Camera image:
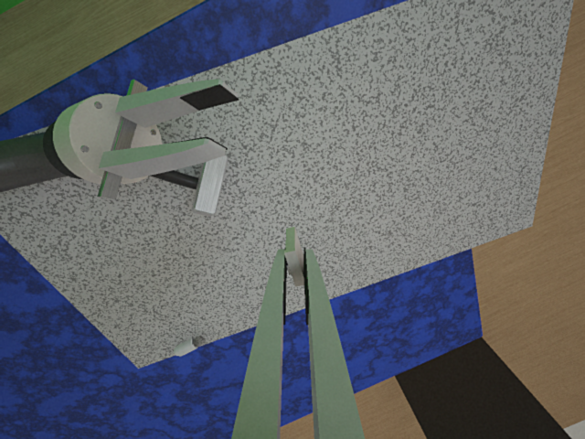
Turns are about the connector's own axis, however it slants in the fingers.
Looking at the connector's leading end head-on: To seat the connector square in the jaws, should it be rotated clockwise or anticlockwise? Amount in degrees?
14 degrees anticlockwise
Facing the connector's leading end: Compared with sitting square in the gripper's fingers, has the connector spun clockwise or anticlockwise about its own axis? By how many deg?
14 degrees clockwise
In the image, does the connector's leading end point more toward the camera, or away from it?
Away
